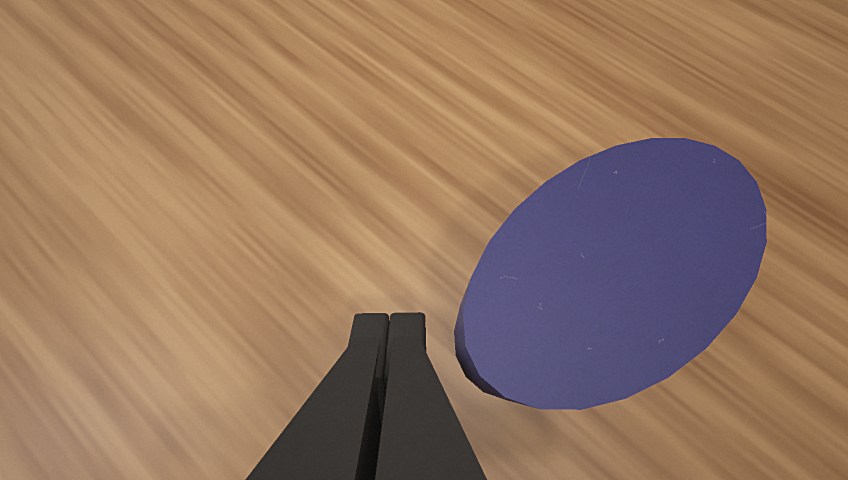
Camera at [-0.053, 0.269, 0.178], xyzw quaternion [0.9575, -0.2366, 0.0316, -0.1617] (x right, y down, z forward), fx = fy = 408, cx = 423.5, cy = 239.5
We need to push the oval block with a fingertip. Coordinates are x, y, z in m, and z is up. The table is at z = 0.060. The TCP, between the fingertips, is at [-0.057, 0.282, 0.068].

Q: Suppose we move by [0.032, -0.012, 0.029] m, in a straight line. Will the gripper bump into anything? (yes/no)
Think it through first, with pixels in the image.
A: Path of the gripper's tip: [392, 341] to [552, 306]
Height above the table: 0.008 m to 0.036 m
After 0.009 m, a finger hits the oval block at [464, 347].
Answer: yes
